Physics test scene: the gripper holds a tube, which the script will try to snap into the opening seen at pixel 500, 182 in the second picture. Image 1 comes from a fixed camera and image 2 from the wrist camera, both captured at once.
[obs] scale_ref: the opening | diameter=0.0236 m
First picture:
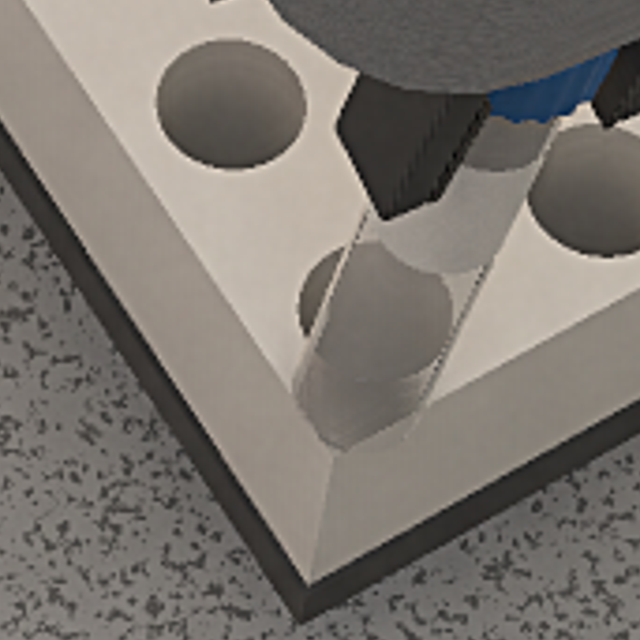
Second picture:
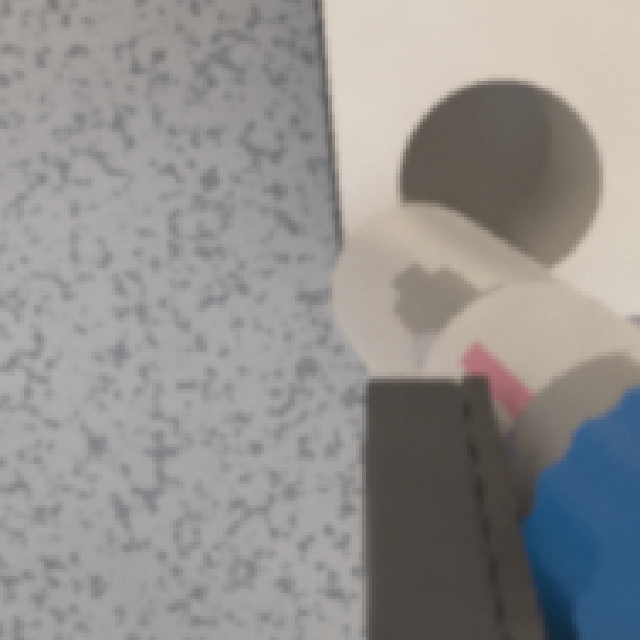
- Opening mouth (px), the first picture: (376, 310)
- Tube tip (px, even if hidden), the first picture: (355, 397)
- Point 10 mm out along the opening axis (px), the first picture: (382, 280)
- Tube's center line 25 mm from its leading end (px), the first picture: (393, 313)
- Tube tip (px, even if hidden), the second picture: (413, 286)
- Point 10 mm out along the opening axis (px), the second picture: (509, 193)
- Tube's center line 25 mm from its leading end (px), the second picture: (461, 330)
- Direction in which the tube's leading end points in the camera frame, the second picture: [-0.15, -0.20, 0.97]
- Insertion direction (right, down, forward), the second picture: [0.00, -0.20, 0.98]
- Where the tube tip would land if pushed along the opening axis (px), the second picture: (413, 284)
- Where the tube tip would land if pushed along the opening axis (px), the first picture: (354, 401)

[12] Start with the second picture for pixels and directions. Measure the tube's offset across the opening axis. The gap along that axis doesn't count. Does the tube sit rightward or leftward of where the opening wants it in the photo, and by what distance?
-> Leftward, 9.9 mm

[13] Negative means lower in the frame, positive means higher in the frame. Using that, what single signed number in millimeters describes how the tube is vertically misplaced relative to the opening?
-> -11.9 mm

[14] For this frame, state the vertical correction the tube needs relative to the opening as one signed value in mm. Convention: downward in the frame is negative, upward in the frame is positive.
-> +11.9 mm

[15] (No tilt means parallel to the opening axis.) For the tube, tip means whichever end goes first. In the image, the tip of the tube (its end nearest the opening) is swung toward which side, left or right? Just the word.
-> left

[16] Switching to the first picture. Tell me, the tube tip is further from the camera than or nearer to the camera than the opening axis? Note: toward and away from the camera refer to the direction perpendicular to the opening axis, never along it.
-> Nearer

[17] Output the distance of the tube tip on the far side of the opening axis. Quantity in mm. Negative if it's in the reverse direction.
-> -15.5
